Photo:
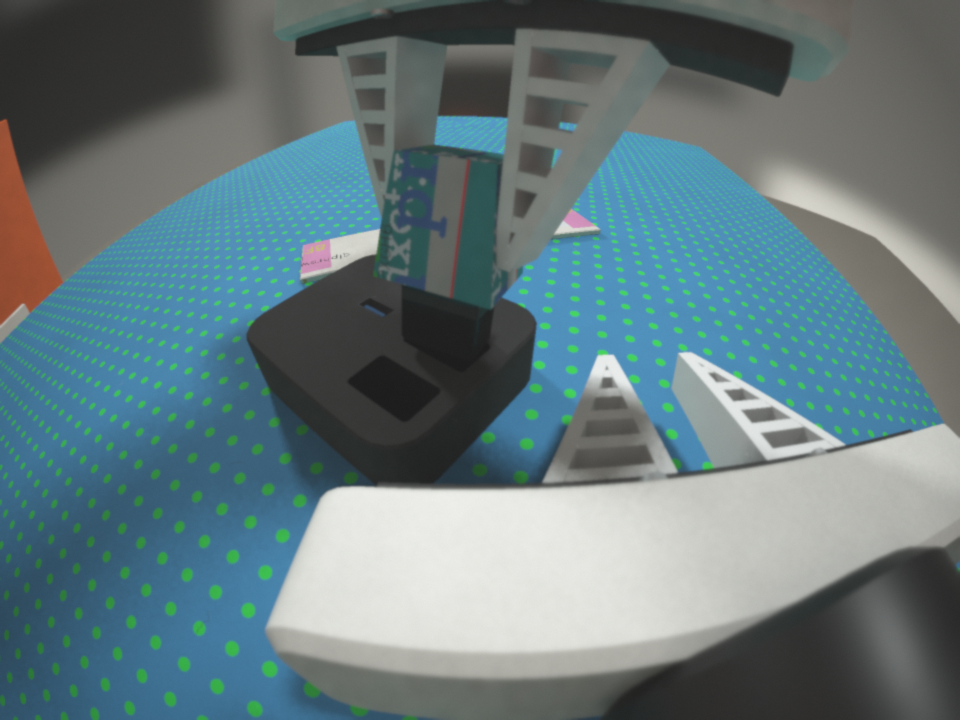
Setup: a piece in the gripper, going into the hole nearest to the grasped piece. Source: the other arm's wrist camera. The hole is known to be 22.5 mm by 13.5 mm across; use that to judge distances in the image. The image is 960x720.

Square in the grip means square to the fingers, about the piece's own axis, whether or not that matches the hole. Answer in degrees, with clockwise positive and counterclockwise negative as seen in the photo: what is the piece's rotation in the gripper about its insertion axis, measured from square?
-14°
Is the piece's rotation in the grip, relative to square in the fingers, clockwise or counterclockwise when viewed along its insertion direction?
Counterclockwise
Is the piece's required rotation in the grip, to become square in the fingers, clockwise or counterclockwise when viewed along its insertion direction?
Clockwise
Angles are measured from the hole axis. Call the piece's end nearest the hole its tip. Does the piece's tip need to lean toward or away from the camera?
It needs to lean away from the camera.
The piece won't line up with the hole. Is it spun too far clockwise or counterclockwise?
It's spun 14° too far counterclockwise.
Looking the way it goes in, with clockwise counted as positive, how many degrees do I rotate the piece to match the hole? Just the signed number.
+14
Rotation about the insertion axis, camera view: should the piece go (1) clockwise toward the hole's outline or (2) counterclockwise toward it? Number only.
1
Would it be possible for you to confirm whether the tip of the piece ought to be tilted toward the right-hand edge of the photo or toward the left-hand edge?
It ought to be tilted toward the right-hand edge.
